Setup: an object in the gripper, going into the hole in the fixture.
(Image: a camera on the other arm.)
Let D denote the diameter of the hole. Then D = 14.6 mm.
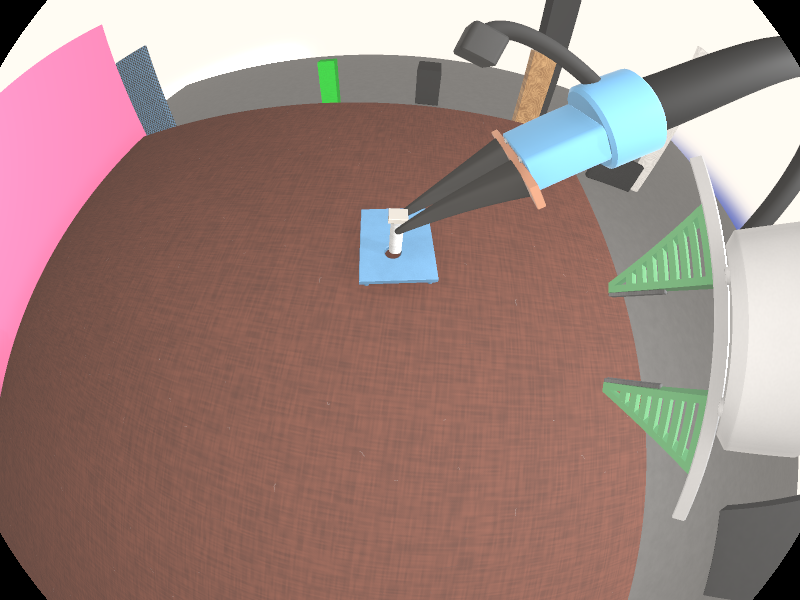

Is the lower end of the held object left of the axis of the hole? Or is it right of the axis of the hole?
right

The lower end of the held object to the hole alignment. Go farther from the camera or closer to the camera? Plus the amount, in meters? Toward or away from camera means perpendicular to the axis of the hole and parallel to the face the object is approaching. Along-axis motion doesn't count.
closer, 0.0001 m

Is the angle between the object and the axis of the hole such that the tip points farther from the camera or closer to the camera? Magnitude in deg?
closer, 9 deg

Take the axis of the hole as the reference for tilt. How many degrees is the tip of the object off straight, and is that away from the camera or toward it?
9°, toward the camera
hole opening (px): (392, 251)
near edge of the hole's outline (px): (392, 258)
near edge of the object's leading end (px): (394, 254)
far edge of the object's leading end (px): (395, 245)
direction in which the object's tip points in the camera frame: [-0.08, 0.61, 0.79]
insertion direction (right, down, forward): [-0.03, 0.48, 0.87]
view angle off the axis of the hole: 39 deg
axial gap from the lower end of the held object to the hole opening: 0.0026 m
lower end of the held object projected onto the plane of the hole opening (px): (394, 251)
